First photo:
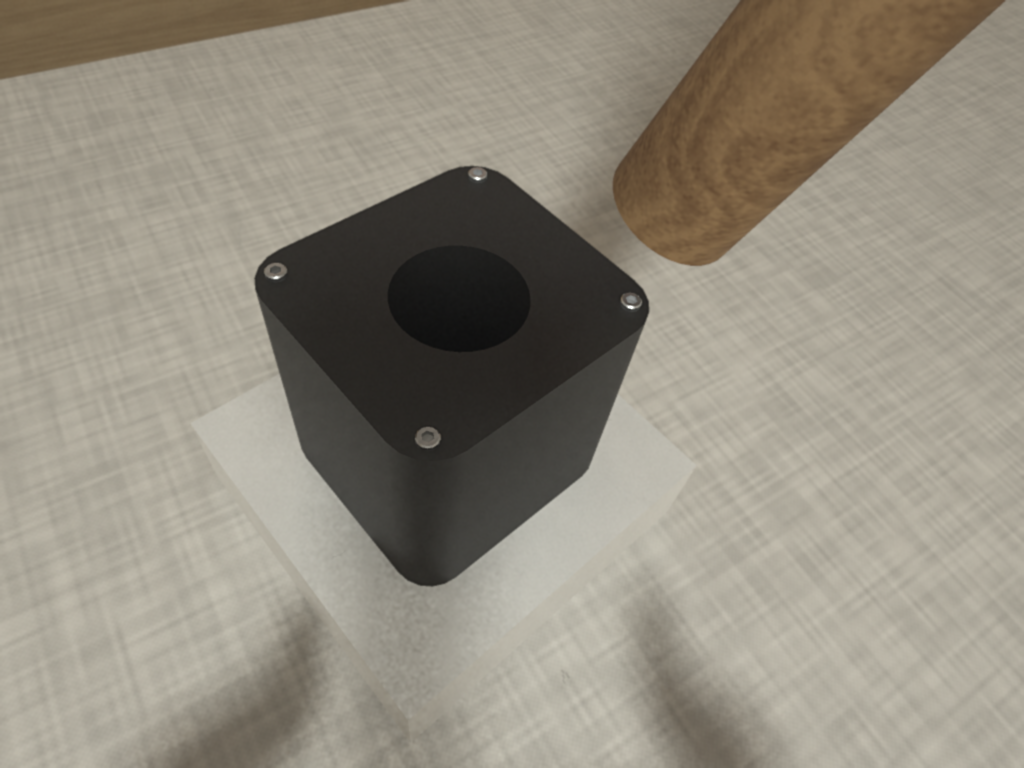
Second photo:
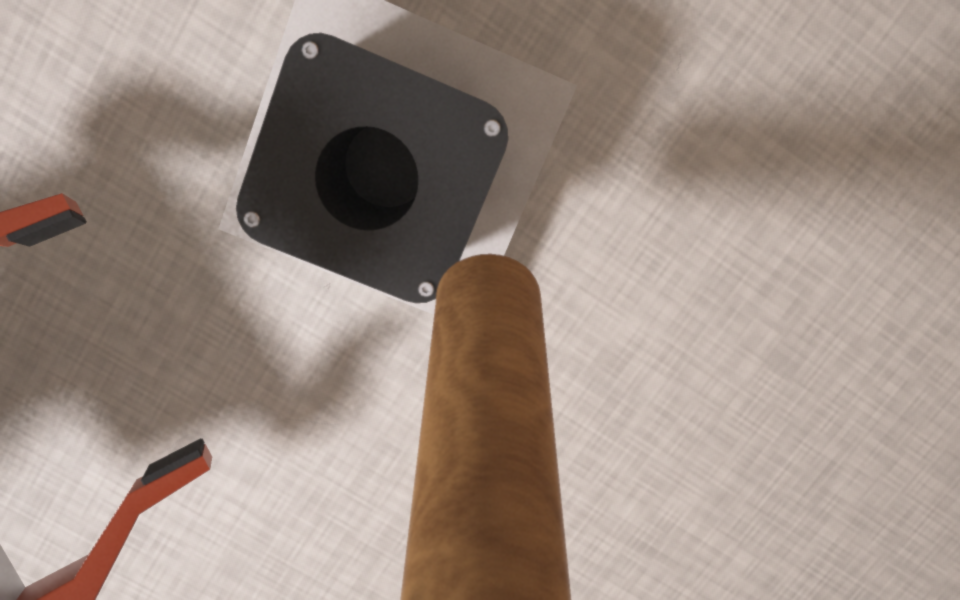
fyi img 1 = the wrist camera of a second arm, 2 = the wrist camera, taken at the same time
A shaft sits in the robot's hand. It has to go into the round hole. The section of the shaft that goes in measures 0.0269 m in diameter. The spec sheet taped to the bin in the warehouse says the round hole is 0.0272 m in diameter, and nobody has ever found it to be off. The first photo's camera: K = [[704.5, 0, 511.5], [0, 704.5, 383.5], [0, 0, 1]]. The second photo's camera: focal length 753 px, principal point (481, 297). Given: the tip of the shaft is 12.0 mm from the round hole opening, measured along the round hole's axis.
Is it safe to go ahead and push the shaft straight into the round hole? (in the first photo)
No. Swing the shaft's tail end 17° to the left and 6° further from the camera, pivoting on its leading end. Move the shaft 36 mm to the left and 24 mm nearer to the camera. Then slide it straight in.
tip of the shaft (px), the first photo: (673, 206)
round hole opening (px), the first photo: (459, 295)
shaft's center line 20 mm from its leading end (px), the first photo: (739, 134)
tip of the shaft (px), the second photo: (488, 299)
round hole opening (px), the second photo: (366, 179)
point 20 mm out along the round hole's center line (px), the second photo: (355, 187)
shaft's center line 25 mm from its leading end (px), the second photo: (488, 358)
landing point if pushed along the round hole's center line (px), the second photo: (487, 288)
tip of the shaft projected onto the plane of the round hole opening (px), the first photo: (657, 251)
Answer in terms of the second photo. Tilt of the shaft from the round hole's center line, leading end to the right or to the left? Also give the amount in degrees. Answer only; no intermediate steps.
1° right
